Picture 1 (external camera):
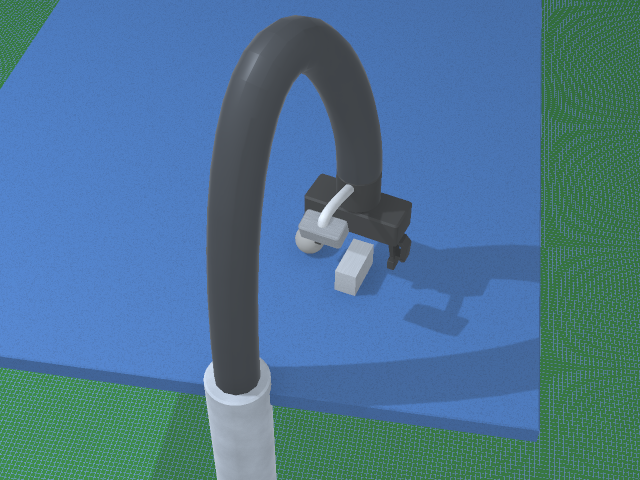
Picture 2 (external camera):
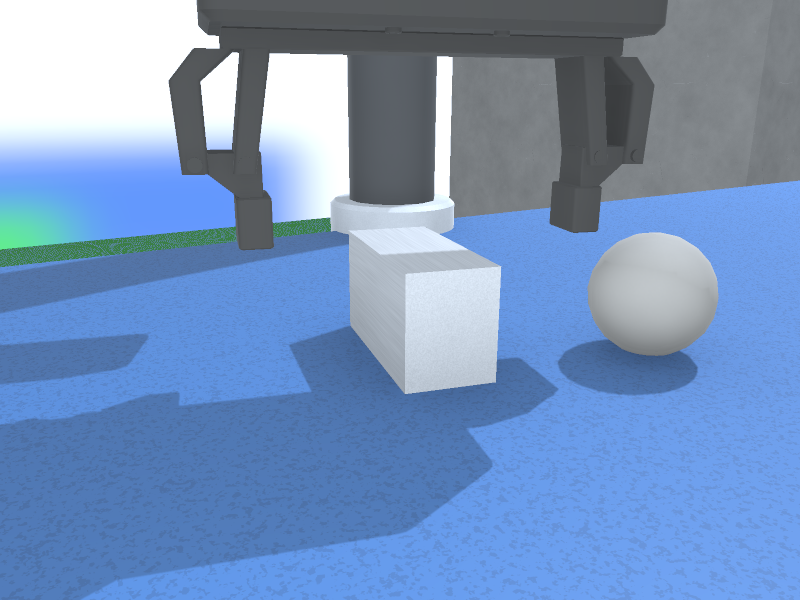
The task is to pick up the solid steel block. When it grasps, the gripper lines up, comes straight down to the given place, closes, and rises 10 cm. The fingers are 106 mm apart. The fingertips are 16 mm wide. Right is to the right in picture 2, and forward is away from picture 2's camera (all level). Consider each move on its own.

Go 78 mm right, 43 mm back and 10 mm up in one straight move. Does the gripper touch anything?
No

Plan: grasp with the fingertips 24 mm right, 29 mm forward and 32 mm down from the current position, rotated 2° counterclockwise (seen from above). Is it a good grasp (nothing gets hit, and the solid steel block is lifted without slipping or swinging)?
No

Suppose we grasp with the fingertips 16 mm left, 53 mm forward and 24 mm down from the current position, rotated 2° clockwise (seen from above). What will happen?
The fingers miss it, and close on air.

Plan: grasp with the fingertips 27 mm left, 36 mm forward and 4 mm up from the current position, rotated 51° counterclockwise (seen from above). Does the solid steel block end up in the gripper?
No.

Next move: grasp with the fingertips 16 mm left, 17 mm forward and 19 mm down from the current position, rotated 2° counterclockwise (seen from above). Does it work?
Yes

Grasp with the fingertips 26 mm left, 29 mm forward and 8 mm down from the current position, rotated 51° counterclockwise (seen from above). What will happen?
It slips out as the fingers close.

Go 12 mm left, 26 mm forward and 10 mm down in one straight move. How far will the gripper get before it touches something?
All the way

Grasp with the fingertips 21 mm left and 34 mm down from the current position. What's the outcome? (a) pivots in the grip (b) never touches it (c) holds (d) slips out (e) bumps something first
c

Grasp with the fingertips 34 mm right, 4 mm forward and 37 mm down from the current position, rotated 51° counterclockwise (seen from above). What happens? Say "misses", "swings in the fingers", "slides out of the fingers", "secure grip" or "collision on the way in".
slides out of the fingers

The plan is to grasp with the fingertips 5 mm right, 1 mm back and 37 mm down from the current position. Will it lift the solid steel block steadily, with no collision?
No
